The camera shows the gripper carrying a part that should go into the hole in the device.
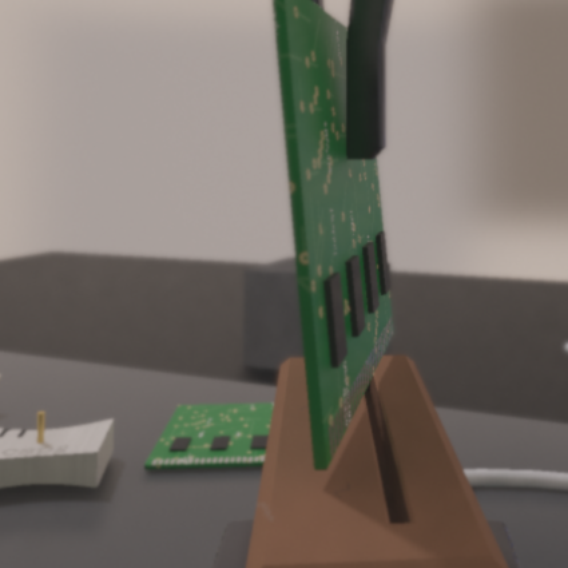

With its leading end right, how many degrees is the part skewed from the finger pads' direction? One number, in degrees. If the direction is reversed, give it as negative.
5
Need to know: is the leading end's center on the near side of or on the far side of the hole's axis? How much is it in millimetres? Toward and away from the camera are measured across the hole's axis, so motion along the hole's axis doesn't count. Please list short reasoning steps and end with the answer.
Leading end at (364, 385), hole at (377, 417)
Gap along the axis ≈ 2.4 mm
Pushed straight in, it lands at (364, 400)
Its miss has a component of 17.0 px to the far side
Scale that way ≈ 2.35 px/mm
Offset = 17.0 / 2.35 = 7.2 mm
So: far side, 7.2 mm
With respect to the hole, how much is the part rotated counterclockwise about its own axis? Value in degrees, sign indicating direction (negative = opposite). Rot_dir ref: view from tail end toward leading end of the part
-14
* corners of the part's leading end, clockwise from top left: (385, 335), (393, 335), (329, 467), (316, 467)
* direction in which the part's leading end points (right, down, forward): [0.09, 0.99, -0.04]
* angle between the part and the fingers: 5 deg
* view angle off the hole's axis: 70 deg
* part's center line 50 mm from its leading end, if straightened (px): (363, 68)
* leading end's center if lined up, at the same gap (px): (377, 401)
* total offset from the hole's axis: 7.5 mm
